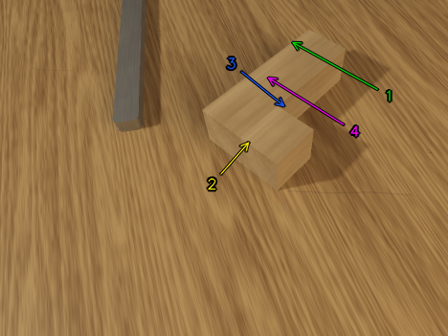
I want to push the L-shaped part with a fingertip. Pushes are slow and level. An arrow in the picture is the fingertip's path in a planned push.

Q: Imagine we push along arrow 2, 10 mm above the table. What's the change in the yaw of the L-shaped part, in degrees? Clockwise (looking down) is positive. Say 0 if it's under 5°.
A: 0
